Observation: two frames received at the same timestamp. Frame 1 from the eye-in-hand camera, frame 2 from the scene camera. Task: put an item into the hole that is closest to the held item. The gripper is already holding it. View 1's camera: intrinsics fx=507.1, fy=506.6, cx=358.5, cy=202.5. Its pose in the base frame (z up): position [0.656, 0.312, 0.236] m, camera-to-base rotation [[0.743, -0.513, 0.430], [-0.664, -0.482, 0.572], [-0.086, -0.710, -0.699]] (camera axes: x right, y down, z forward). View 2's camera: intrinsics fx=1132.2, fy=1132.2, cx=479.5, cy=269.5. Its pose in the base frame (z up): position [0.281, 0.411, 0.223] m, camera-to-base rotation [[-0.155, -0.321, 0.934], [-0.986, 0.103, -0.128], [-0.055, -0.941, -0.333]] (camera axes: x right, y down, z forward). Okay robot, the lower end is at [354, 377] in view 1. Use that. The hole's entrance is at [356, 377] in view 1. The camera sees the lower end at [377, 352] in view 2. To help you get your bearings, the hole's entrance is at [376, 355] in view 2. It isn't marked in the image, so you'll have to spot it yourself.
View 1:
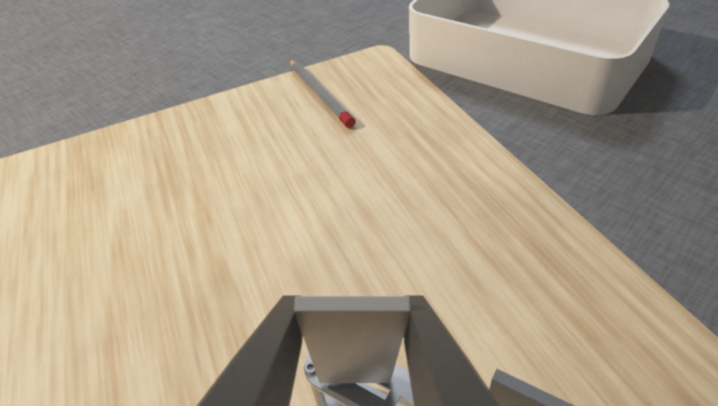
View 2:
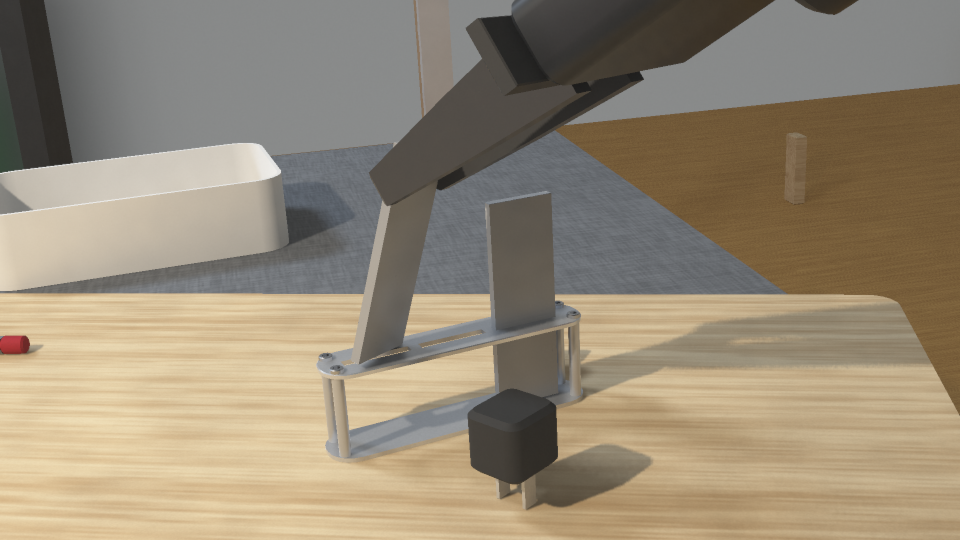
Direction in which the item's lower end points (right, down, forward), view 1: [0.00, 0.50, 0.87]
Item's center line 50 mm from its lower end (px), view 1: [353, 346]
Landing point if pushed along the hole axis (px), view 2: [377, 356]
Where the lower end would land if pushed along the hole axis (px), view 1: [355, 380]
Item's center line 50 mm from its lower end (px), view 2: [400, 241]

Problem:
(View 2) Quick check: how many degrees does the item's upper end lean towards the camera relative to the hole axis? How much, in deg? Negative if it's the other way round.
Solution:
6
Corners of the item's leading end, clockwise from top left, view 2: [350, 360], [394, 340], [402, 344], [358, 365]

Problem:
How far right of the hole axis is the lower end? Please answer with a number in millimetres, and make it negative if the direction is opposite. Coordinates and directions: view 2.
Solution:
0.3
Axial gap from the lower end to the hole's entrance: 1.9 mm
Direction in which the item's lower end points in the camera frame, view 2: [-0.22, 0.89, 0.40]

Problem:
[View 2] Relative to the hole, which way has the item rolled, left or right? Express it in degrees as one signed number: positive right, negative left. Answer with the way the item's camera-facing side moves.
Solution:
31

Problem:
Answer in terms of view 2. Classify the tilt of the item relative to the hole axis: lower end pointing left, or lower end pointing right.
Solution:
Left
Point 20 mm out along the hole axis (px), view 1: [352, 353]

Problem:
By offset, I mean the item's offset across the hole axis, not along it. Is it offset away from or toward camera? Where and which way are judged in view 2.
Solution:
Toward

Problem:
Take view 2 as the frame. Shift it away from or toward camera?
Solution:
Away
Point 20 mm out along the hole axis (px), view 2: [372, 310]

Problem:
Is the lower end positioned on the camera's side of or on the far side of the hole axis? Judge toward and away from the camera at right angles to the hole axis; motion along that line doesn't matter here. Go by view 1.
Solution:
Camera's side

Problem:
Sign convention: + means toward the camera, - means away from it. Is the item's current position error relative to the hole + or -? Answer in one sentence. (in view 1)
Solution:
The error is +.
